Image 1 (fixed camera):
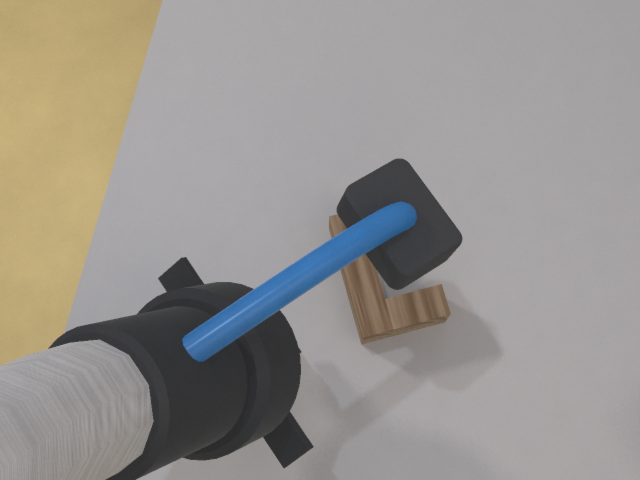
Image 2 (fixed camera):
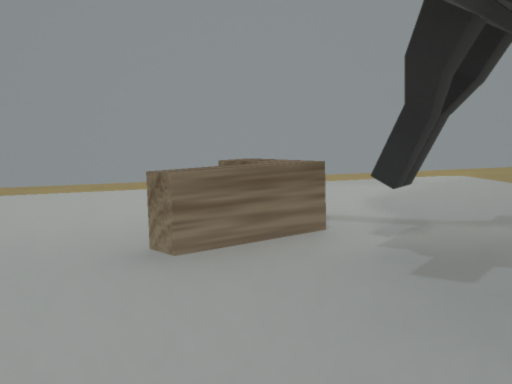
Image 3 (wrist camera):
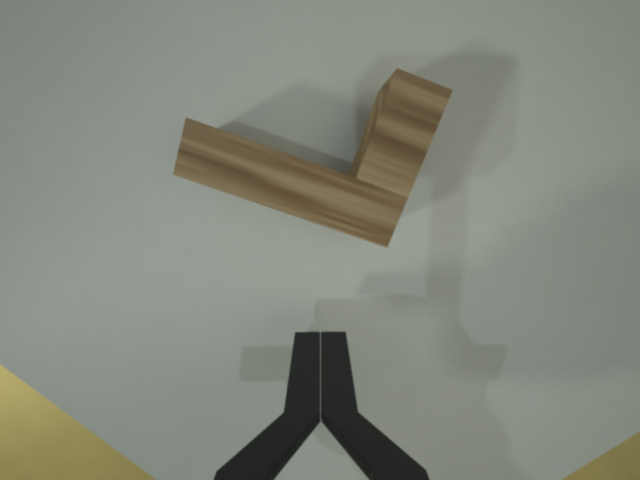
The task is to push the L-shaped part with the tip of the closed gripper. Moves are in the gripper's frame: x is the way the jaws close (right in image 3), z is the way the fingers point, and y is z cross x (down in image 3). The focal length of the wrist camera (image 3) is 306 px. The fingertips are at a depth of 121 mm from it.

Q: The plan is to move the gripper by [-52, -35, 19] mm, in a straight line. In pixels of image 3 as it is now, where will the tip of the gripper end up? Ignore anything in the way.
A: [177, 240]

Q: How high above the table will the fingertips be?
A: 25 mm

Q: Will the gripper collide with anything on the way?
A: No
